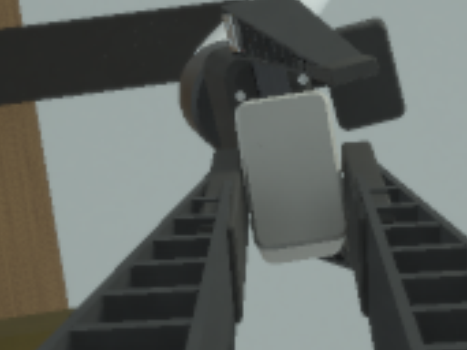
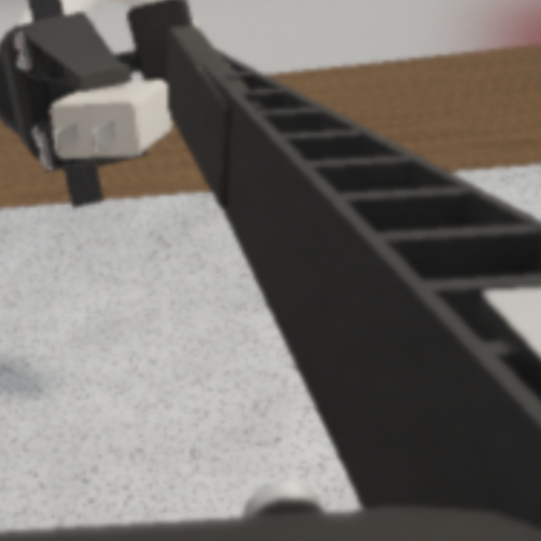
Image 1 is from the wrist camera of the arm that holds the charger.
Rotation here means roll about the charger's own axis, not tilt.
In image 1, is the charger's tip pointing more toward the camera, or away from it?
away

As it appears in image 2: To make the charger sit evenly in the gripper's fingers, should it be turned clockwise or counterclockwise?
counterclockwise

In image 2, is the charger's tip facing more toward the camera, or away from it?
toward
